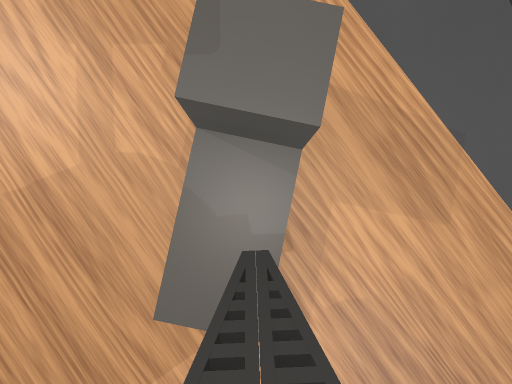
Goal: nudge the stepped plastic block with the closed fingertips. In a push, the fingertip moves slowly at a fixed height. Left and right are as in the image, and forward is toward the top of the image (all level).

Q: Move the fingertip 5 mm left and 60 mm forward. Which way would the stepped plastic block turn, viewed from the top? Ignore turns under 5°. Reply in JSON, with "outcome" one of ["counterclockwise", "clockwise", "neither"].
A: {"outcome": "neither"}
